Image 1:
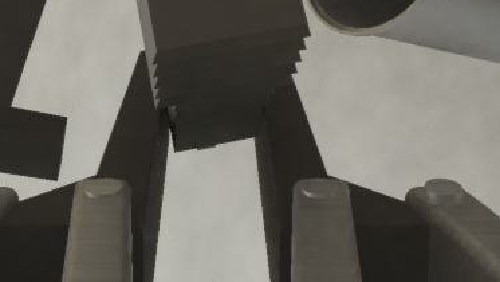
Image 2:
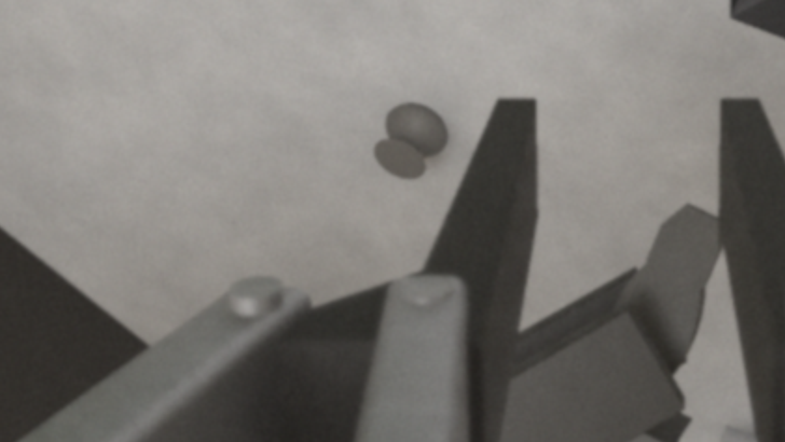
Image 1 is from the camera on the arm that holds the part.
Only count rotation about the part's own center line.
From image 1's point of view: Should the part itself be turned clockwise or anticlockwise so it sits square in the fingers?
clockwise
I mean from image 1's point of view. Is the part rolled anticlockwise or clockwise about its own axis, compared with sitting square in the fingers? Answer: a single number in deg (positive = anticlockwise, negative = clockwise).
11
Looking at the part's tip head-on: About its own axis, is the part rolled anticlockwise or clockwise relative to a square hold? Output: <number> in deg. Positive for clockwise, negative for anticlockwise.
11
